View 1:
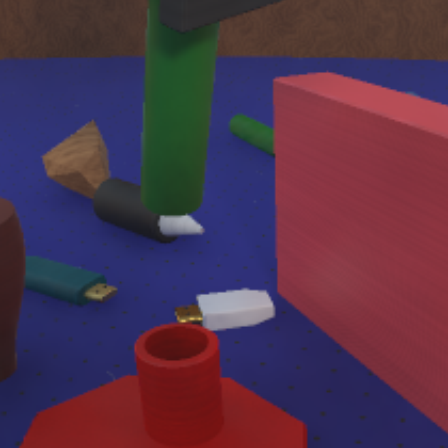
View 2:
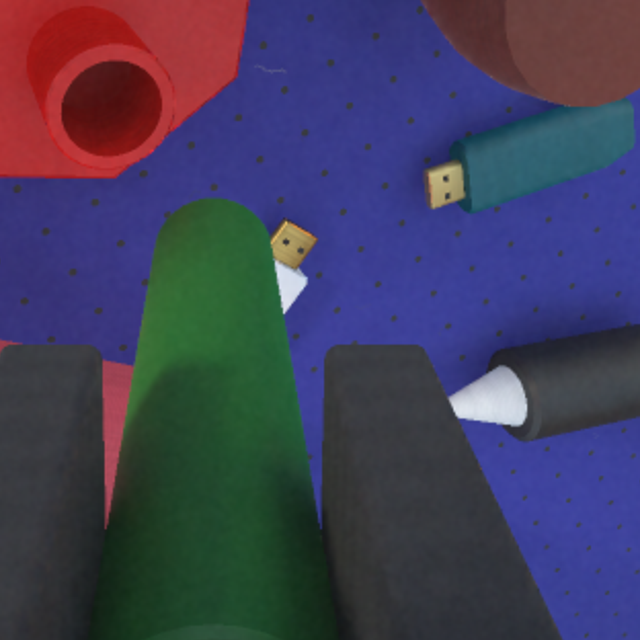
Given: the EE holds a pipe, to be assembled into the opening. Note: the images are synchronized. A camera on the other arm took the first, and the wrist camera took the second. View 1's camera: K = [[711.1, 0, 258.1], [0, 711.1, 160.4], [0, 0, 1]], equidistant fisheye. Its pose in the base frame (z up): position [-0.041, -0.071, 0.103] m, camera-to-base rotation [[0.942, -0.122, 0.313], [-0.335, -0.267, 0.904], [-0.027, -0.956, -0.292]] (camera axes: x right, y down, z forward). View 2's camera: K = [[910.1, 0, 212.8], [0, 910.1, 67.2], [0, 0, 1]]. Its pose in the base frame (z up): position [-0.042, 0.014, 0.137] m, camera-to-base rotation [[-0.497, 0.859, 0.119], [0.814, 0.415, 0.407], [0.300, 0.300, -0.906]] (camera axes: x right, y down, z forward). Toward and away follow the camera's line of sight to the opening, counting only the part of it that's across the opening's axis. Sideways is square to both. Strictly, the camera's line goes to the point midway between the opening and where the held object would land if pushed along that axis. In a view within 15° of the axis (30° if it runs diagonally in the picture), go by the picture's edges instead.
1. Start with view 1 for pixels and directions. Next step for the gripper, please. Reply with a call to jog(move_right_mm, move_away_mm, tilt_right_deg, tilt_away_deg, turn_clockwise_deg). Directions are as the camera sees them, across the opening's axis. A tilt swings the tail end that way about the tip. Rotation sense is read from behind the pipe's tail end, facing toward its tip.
jog(-1.5, -7.8, -6, 18, 0)
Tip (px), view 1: [171, 197]
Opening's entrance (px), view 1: [176, 342]
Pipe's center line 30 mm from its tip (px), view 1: [180, 64]
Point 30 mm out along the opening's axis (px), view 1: [165, 208]
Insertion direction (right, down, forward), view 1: [0.03, 0.96, 0.29]
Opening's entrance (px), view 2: [112, 109]
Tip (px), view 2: [213, 254]
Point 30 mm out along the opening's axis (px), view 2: [171, 209]
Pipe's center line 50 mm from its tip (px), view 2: [213, 616]
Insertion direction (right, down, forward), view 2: [-0.30, -0.30, 0.91]
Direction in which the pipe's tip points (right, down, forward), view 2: [0.00, -0.18, 0.98]
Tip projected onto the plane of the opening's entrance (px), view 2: [148, 149]
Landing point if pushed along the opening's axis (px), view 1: [181, 324]
